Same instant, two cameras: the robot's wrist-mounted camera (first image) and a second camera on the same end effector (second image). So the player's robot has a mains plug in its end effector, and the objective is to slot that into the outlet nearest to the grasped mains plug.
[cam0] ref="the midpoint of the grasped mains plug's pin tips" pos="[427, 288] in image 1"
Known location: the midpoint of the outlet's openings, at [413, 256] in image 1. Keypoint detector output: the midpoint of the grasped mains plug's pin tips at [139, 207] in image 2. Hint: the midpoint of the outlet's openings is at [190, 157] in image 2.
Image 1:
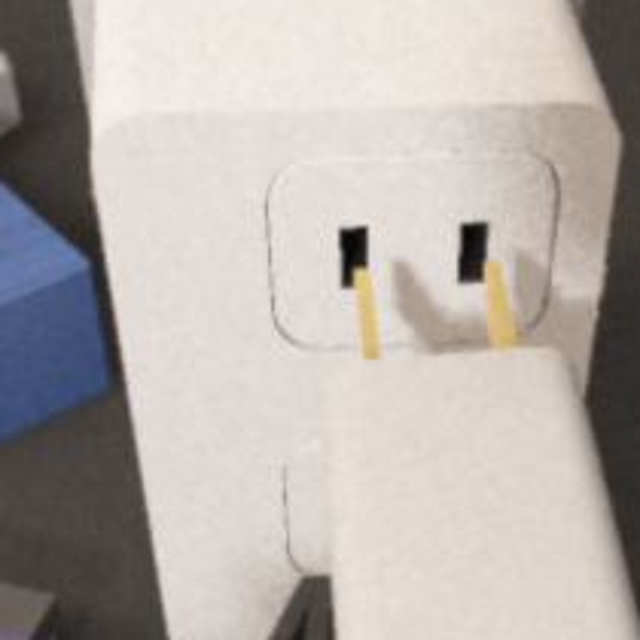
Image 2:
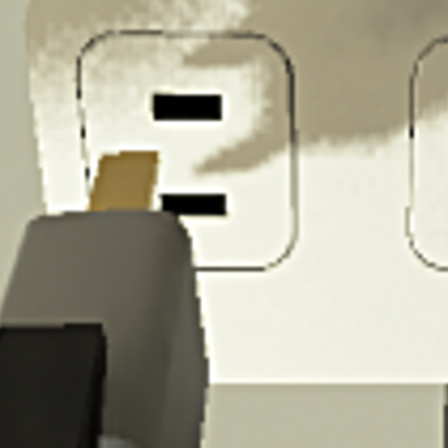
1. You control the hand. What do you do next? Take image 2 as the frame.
Turn the mains plug 3° clockwise, as seen from its rear end. Shift the mains plug 4.4 mm to the right and 1.3 mm toward the viewer. Then guide it straight in.

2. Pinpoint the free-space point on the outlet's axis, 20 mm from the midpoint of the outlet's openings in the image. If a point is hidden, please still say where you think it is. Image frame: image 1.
[438, 378]

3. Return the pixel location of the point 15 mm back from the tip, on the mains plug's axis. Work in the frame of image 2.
[124, 282]

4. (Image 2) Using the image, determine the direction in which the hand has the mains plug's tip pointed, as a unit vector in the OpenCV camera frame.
[-0.02, -0.60, 0.80]

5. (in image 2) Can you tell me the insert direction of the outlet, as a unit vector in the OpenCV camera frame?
[-0.02, -0.58, 0.82]

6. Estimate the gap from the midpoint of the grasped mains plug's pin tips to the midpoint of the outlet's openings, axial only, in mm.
11.7

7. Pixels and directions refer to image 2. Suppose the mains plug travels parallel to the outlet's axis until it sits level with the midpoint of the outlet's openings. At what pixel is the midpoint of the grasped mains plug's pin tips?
[150, 158]

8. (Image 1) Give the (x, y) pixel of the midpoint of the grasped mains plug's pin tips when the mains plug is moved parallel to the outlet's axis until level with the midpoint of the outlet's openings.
[413, 219]
